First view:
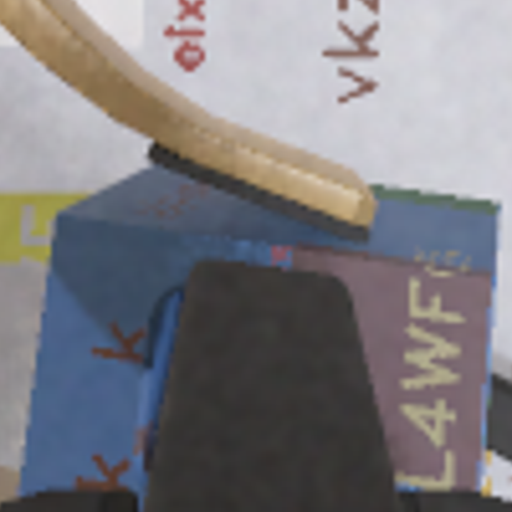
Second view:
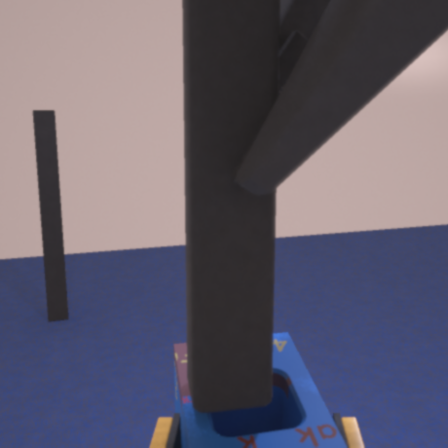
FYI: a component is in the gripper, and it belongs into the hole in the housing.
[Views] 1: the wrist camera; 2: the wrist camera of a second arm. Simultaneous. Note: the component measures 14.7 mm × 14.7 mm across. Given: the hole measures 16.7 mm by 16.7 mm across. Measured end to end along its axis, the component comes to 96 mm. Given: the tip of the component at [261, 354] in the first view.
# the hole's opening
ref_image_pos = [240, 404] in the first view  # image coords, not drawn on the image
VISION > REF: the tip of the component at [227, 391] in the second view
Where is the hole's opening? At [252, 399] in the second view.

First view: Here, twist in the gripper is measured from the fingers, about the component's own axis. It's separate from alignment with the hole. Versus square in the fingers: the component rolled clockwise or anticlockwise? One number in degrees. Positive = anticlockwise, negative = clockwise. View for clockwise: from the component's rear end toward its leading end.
-7
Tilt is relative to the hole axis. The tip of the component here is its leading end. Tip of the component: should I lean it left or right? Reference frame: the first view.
Right.
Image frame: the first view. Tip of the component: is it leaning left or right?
Left.
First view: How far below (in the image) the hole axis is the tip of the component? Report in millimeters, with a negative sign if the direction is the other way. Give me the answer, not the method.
-4.3
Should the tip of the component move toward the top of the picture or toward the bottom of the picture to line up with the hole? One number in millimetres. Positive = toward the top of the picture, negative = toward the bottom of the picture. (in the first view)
-4.3
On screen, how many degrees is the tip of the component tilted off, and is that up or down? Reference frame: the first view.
2°, up
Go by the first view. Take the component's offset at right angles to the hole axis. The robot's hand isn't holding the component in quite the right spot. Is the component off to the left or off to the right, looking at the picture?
It's off to the right.
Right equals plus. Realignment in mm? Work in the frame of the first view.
-2.1 mm
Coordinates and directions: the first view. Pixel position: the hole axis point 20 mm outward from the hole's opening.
[197, 467]
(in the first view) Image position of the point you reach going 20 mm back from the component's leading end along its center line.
[261, 421]
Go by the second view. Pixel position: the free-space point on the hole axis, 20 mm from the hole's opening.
[255, 308]
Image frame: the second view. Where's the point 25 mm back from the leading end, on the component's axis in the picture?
[228, 266]
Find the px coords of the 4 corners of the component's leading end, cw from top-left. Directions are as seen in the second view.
[190, 378], [254, 372], [268, 406], [197, 413]
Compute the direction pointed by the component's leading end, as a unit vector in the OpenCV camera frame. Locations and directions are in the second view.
[-0.01, 0.98, 0.20]
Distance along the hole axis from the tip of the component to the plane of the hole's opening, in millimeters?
1.2 mm
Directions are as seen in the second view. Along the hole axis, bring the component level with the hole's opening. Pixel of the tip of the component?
[227, 396]
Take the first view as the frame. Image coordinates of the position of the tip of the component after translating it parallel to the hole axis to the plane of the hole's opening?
[263, 351]
